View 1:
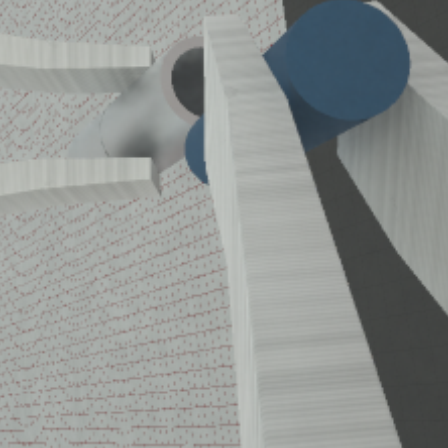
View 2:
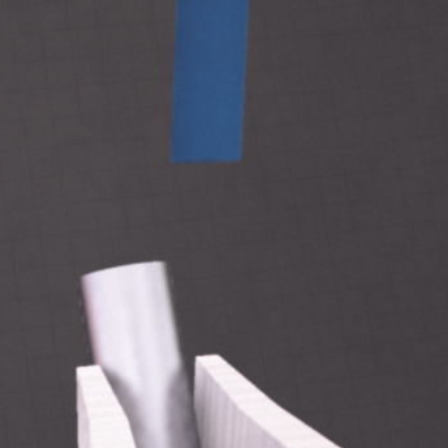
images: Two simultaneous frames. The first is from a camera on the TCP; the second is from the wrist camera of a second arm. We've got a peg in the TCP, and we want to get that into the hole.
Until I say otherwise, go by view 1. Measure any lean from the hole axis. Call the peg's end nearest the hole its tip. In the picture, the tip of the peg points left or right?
right
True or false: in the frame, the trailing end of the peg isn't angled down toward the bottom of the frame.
False
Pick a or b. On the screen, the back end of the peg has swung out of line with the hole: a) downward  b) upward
a
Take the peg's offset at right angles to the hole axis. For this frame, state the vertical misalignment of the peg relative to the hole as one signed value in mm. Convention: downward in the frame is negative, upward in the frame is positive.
-17.7 mm
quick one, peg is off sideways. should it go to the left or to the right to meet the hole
to the right
